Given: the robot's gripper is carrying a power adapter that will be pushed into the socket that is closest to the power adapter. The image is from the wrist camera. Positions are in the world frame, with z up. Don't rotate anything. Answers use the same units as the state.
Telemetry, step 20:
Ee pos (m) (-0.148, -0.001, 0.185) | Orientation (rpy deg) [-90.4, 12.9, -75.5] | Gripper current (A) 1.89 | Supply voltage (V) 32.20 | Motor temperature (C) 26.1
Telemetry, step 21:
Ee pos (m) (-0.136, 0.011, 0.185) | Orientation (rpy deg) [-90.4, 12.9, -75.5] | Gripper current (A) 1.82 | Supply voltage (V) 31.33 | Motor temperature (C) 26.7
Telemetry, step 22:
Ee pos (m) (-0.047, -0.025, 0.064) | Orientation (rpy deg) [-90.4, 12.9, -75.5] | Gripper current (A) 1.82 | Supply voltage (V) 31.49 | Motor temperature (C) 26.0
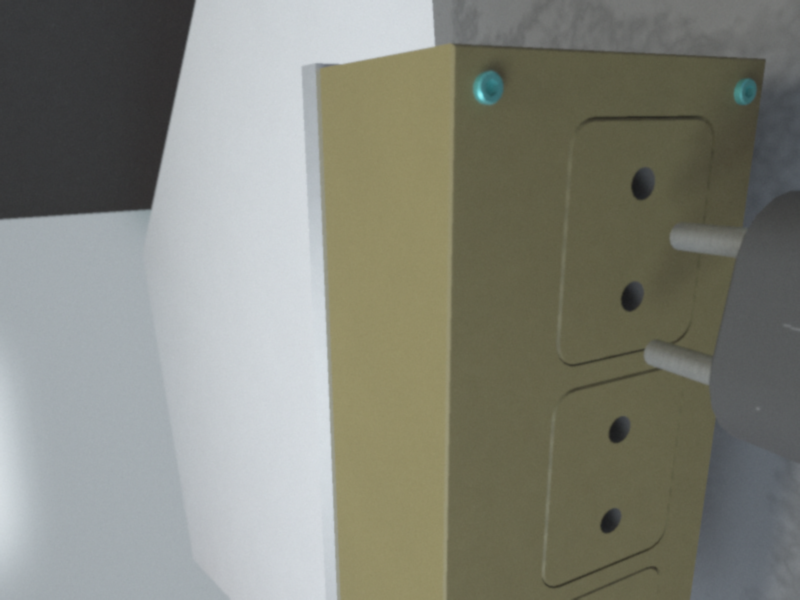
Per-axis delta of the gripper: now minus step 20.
(0.101, -0.024, -0.121)
